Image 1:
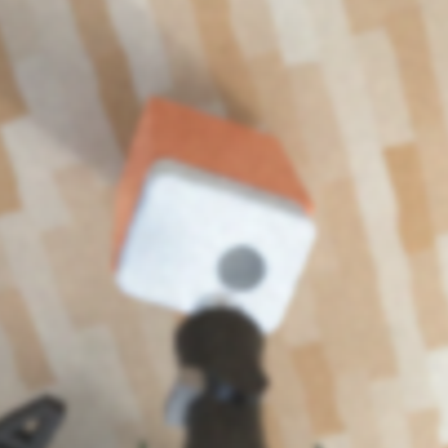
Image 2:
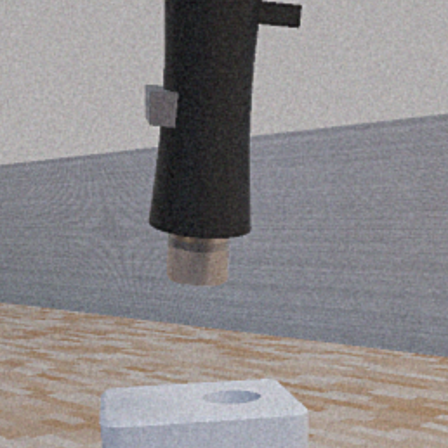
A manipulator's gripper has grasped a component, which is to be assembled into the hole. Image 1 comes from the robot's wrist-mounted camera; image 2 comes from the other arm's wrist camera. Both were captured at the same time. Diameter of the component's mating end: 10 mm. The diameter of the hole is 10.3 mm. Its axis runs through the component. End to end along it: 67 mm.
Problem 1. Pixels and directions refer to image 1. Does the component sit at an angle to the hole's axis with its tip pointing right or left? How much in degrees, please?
4.3° right

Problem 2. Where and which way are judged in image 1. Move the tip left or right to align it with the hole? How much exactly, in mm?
6.2 mm right

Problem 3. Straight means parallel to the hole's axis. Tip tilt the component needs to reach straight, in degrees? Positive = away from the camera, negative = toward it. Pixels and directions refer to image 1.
+14.2°
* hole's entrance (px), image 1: [241, 268]
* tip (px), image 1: [217, 312]
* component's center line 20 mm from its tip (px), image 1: [221, 384]
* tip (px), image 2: [197, 277]
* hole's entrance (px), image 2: [231, 396]
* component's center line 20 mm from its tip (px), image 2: [204, 149]
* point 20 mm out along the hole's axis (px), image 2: [228, 281]
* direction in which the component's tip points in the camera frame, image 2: [-0.09, 0.88, 0.47]
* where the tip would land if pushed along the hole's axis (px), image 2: [201, 402]
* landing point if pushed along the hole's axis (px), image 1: [210, 272]
